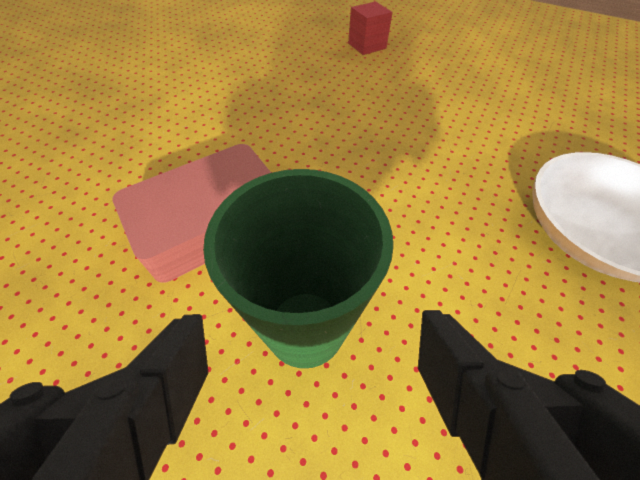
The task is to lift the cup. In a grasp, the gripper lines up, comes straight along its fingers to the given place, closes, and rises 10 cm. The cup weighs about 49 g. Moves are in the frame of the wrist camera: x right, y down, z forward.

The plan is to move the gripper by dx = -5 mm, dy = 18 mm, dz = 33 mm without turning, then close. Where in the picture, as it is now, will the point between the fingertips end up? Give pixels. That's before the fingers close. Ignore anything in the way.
[303, 363]

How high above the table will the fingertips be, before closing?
46 mm

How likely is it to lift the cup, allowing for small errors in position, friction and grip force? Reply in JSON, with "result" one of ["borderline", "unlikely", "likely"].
{"result": "unlikely"}
